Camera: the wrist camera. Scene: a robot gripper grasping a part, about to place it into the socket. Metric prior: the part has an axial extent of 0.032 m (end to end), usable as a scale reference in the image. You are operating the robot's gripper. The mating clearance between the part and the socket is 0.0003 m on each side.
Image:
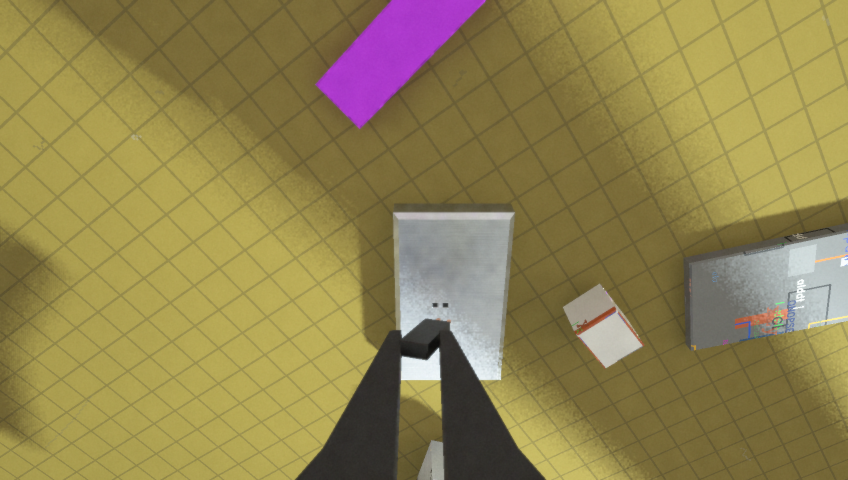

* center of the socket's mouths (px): (440, 305)
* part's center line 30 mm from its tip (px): (414, 348)
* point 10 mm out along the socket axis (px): (441, 322)
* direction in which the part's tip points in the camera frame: [0.31, -0.12, 0.94]

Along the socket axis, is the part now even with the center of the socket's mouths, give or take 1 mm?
no
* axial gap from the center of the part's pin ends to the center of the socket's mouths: 9.0 mm
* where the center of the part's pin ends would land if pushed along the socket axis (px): (443, 305)

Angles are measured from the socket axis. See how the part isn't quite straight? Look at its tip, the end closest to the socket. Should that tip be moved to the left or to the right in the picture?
Left

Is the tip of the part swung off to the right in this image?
Yes.

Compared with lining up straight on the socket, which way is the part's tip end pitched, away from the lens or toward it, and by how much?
Away from the lens, 20°

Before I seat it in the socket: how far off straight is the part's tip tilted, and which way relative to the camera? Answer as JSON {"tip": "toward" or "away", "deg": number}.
{"tip": "away", "deg": 20}

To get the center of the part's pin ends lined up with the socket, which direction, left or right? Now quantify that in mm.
left, 0.9 mm

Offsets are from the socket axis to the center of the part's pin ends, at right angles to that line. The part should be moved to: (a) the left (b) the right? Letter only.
a
